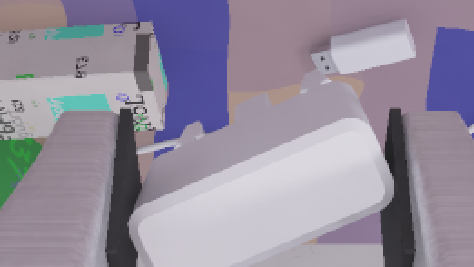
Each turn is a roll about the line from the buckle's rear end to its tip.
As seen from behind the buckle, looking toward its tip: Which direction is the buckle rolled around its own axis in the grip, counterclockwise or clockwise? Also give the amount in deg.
Counterclockwise, 24°
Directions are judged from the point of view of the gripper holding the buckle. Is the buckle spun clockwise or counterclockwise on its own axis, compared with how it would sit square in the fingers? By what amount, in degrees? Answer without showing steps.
Counterclockwise, 24°
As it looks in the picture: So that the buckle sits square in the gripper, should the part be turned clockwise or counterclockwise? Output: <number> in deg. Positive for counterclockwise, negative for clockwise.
-24
